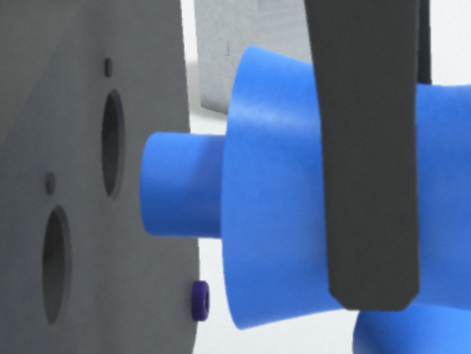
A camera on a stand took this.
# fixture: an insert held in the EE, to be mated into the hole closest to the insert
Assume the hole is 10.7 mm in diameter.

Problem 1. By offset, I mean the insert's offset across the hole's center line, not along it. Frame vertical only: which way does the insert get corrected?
Toward the bottom

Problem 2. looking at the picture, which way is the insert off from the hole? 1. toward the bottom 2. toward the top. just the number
2

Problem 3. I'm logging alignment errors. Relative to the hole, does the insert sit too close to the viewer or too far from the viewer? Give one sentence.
It sits too close to the viewer.

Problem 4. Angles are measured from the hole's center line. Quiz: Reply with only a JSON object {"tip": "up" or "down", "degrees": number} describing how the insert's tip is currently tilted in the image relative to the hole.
{"tip": "up", "degrees": 2}
